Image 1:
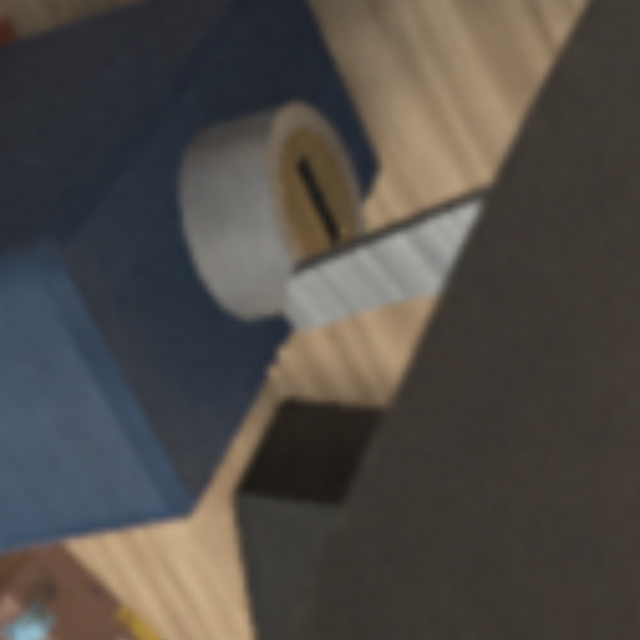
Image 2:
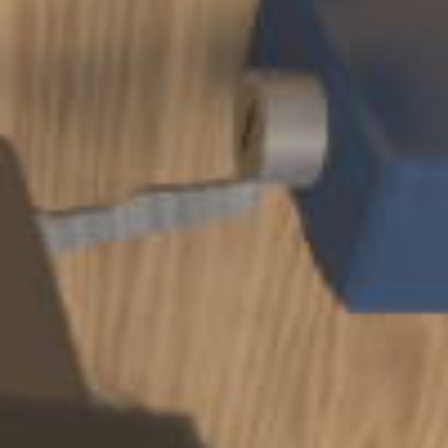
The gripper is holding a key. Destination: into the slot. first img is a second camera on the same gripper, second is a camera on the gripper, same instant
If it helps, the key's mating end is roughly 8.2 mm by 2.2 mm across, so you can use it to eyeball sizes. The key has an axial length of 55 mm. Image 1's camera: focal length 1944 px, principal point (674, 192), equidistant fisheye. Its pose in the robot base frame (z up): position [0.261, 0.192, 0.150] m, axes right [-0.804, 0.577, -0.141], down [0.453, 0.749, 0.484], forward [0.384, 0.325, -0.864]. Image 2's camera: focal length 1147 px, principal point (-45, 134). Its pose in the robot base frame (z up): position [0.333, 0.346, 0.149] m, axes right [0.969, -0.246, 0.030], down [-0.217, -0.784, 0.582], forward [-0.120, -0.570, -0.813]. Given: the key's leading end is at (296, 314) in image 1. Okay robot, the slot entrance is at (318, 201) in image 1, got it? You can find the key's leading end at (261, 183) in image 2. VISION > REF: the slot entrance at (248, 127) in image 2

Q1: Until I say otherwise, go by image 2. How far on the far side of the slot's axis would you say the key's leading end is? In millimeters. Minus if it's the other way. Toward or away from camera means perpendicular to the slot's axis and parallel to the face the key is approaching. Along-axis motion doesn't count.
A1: -15.1

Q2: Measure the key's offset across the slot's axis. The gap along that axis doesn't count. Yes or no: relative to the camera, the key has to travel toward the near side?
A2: No

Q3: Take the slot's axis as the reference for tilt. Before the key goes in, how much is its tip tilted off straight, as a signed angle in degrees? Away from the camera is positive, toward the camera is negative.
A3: -2°

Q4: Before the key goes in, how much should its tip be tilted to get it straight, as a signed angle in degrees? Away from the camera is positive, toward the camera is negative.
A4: +2°

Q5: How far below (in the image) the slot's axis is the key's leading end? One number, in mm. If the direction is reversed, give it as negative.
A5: 8.5

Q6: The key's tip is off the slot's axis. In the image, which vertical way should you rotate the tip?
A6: Down

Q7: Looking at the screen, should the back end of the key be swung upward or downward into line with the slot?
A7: upward
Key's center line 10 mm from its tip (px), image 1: (385, 278)
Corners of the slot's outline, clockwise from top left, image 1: (303, 152), (341, 233), (332, 249), (294, 167)
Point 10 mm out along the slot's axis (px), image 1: (414, 176)
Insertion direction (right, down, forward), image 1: [-0.93, 0.22, 0.28]
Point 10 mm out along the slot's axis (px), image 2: (186, 126)
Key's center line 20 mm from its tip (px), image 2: (127, 210)
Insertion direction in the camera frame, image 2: [1.00, 0.01, 0.05]
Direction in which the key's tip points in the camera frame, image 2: [0.98, -0.19, 0.02]
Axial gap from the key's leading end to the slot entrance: 2.6 mm
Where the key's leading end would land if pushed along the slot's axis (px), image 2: (279, 183)
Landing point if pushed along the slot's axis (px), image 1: (269, 320)

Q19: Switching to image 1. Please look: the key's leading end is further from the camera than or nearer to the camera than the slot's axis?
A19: Nearer
